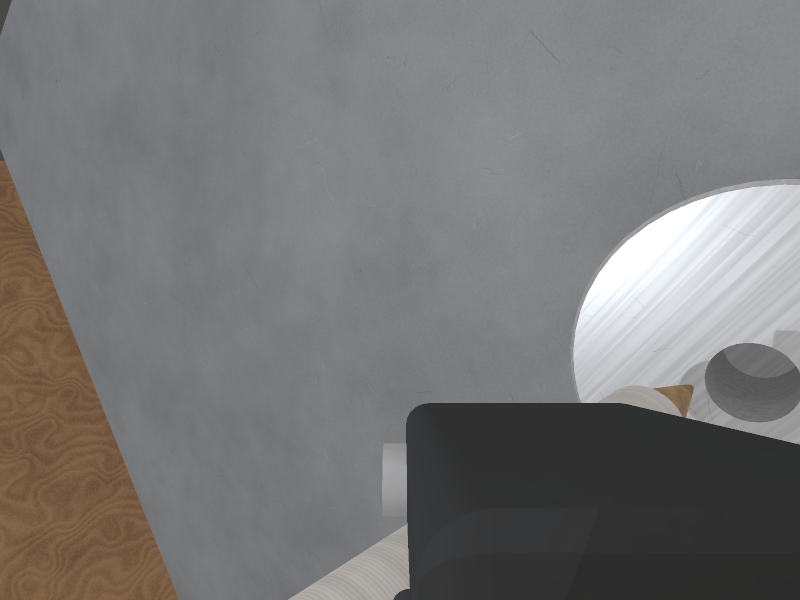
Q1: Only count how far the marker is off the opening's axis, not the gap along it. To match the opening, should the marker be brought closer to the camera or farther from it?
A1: Closer
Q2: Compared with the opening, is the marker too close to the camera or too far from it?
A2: Too far
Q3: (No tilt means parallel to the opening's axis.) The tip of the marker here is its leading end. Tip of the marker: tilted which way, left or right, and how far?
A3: 9.3° to the right
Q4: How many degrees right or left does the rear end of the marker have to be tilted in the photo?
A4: 9.3° right.
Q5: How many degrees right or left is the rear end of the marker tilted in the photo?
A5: 9.3° left.
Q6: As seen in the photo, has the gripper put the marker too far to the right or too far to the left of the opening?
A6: It has put it too far to the left.
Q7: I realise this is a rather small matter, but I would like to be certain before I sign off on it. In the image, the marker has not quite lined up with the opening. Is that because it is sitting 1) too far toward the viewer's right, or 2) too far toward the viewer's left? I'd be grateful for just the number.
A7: 2
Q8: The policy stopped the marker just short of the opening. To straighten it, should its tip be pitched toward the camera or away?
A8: Its tip should be pitched away from the camera.
